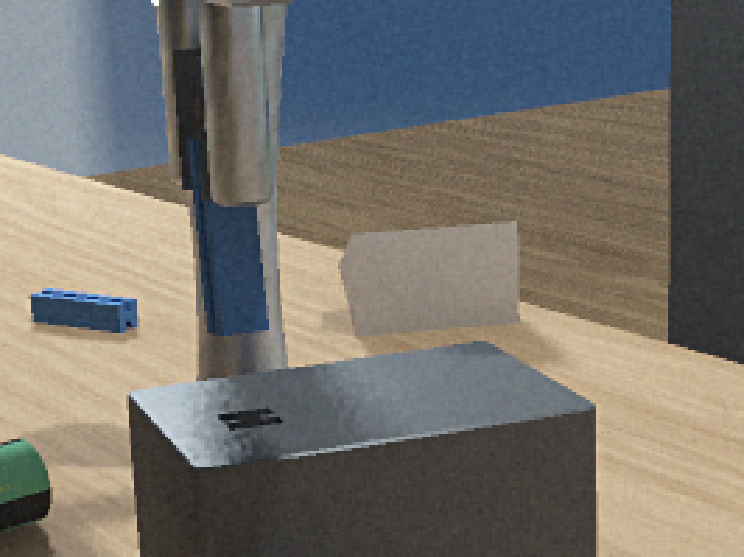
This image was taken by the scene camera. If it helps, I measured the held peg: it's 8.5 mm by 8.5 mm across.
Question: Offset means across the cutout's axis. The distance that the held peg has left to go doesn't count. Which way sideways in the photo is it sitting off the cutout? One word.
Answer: left

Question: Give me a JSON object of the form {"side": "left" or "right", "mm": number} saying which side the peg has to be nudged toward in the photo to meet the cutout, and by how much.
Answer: {"side": "right", "mm": 1.2}

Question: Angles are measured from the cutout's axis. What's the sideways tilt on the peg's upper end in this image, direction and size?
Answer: Left, 2.3°

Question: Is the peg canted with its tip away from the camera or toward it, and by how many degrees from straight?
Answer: Tip toward the camera, 9.2°

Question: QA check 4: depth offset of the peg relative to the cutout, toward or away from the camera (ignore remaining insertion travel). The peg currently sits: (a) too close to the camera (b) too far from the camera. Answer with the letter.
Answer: b
